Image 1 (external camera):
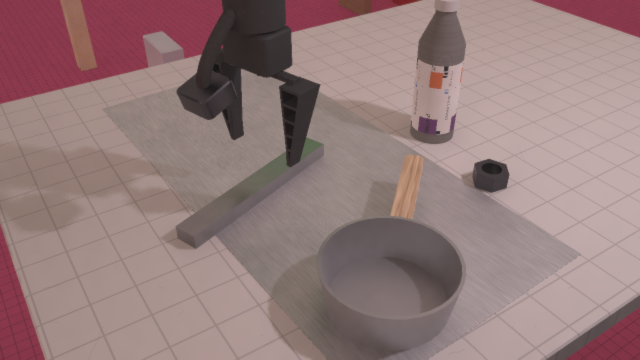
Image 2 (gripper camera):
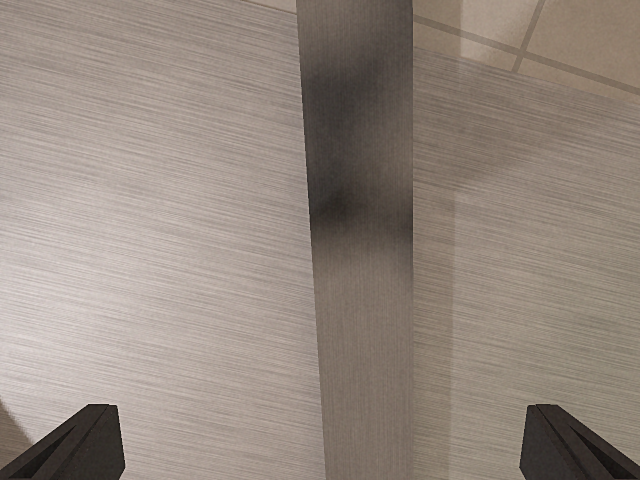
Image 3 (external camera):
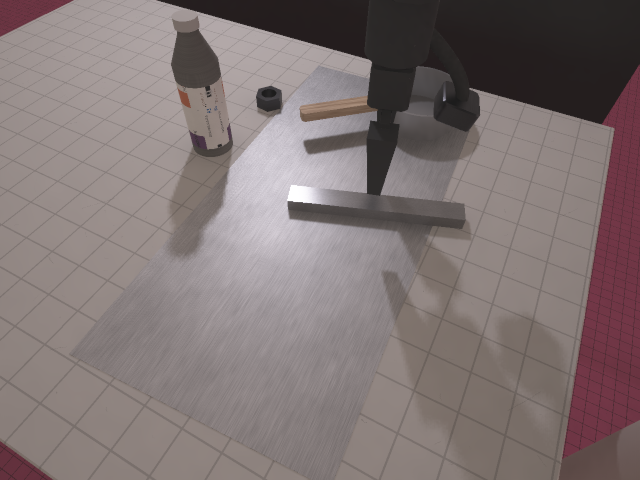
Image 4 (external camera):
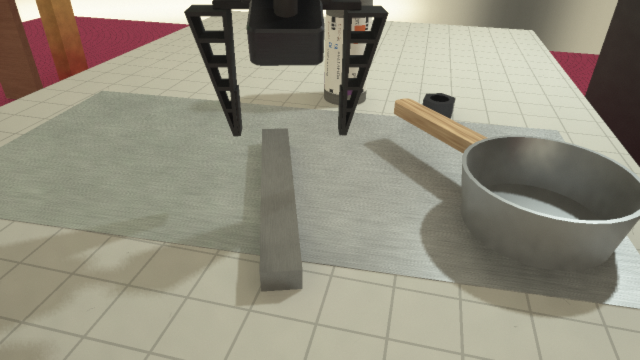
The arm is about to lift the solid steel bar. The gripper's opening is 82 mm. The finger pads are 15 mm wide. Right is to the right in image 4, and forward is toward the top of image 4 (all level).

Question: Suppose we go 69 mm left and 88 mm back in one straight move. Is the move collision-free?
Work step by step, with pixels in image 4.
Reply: Path of the gripper's tip: [290, 132] to [180, 185]
Height above the table: 65 mm to 65 mm
Nothing is in the way.
Answer: Yes.
